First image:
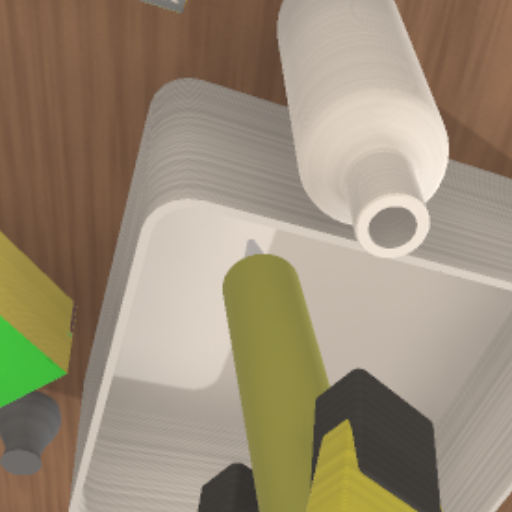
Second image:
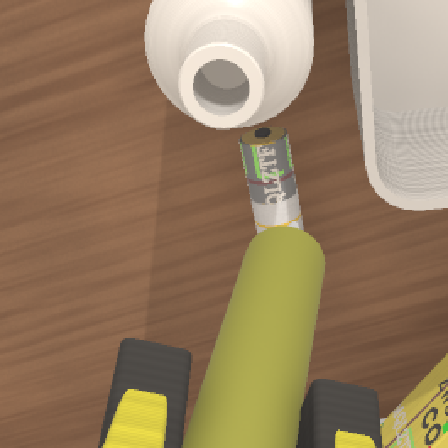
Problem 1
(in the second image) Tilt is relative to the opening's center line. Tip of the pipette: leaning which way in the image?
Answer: Right
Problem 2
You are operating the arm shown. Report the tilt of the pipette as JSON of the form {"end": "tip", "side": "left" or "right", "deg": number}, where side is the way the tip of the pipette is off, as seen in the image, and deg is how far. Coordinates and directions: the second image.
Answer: {"end": "tip", "side": "right", "deg": 6}
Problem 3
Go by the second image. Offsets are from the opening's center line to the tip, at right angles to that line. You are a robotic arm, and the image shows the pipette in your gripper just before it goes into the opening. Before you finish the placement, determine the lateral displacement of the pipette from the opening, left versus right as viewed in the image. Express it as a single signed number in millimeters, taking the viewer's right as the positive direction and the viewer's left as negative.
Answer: +15.7 mm
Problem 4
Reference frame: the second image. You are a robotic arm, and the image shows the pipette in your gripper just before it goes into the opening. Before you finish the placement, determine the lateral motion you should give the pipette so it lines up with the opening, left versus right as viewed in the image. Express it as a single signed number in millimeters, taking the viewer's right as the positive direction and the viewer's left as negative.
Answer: -15.7 mm
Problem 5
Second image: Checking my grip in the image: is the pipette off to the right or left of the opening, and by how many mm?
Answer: Right, 15.7 mm
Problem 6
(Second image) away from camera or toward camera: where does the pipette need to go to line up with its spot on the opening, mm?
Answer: toward camera, 24.8 mm
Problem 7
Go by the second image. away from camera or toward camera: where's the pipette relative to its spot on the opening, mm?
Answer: away from camera, 24.8 mm
